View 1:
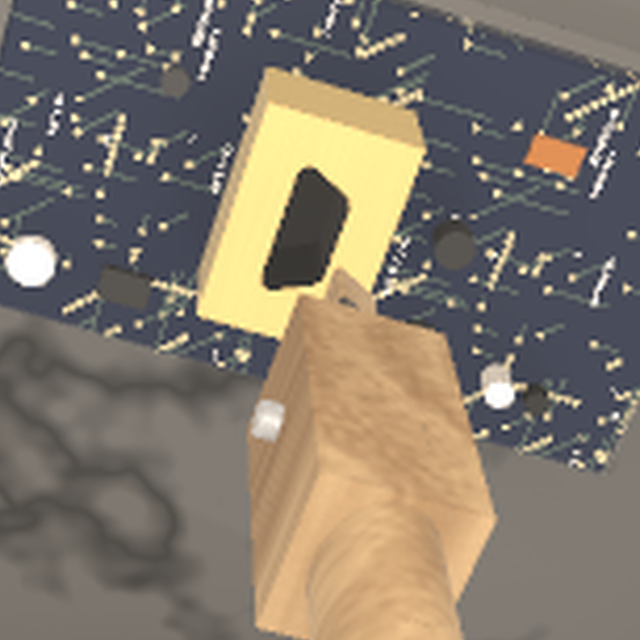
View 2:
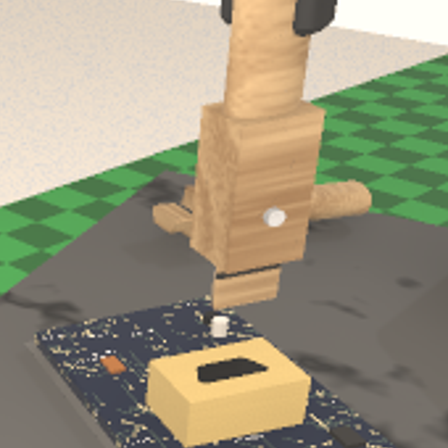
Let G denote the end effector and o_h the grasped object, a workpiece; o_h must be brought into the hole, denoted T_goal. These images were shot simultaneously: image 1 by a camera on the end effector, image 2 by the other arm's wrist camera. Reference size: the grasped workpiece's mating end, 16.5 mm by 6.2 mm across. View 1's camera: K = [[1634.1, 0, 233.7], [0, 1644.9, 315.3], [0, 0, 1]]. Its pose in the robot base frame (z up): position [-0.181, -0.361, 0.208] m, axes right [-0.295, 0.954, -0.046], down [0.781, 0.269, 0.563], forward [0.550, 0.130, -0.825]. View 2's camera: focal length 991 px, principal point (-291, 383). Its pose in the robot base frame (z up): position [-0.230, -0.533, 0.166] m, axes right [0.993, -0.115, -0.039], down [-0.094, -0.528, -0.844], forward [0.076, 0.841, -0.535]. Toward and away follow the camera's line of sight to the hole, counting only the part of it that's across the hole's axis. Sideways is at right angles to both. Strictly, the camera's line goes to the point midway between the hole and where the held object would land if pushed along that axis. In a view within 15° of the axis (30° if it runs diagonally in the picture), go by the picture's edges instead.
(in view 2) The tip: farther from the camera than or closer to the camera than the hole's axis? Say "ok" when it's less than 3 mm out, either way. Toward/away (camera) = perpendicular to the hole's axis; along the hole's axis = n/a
Farther
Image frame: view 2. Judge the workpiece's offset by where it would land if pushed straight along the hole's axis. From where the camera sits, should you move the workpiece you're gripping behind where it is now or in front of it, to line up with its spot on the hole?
In front
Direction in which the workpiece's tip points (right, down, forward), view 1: [-0.02, -0.46, 0.89]
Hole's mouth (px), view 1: (308, 234)
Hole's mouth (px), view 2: (227, 369)
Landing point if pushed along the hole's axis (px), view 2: (230, 359)
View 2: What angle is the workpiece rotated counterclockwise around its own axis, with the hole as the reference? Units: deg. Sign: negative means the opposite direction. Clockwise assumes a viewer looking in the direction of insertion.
-1
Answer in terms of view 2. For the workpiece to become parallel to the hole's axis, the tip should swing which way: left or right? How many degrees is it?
Left, 1°
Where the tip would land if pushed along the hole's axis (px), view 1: (329, 263)
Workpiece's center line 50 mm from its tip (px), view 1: (373, 572)
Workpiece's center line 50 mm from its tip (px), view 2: (261, 108)
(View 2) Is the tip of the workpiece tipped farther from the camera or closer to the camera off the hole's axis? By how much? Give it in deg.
Closer, 1°
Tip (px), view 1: (336, 328)
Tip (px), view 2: (238, 298)
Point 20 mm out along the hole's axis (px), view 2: (237, 303)
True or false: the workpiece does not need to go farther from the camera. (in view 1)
True
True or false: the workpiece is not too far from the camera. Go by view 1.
False
